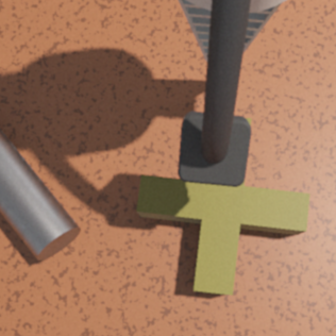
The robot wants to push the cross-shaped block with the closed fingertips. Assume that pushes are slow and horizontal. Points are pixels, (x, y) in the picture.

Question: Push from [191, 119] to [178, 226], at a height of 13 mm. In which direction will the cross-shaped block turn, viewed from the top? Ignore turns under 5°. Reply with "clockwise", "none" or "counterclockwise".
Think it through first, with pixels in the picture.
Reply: In the picture, it goes mostly down.
The center of mass is at [222, 205].
The push's line passes left of the center of mass.
Pushing down, left of the center of mass, turns it counterclockwise.
Answer: counterclockwise
